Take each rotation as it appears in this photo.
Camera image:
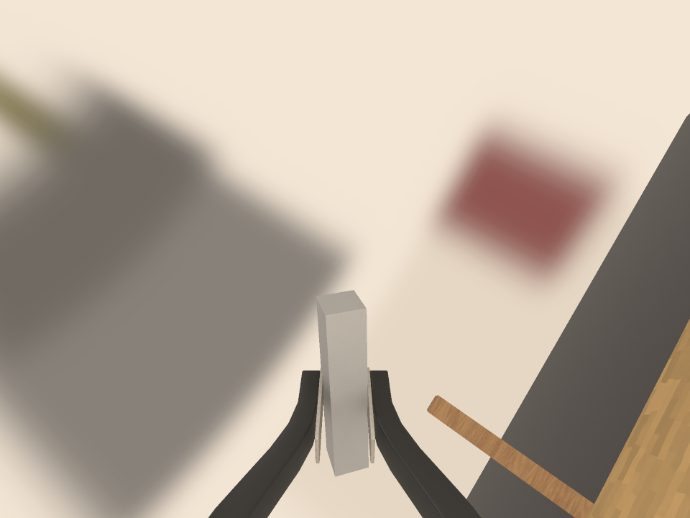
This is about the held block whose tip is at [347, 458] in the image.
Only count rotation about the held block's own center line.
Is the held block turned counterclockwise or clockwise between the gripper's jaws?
counterclockwise
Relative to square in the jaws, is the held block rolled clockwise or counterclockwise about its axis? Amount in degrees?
counterclockwise, 16°
